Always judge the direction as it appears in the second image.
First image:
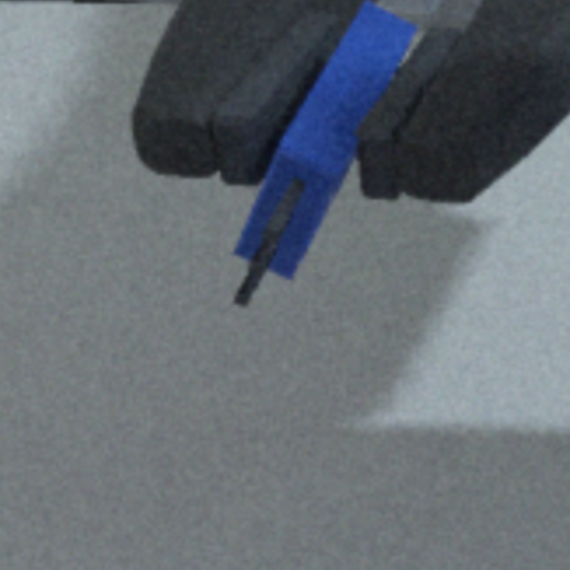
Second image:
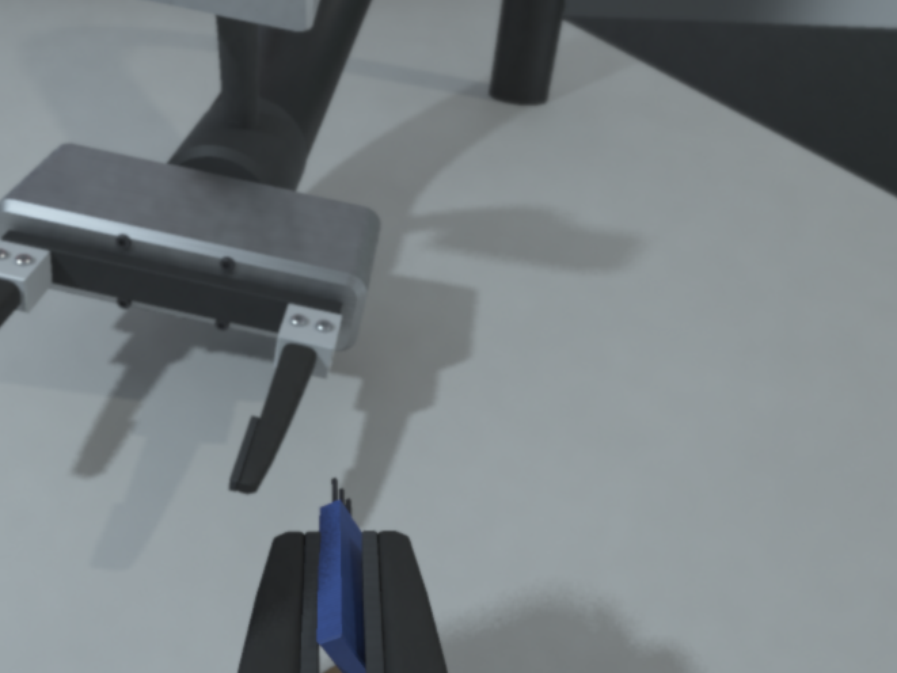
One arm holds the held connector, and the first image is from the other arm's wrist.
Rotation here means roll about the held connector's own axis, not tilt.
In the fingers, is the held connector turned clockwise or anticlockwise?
anticlockwise
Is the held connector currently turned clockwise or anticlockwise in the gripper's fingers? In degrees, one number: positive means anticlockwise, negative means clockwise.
26
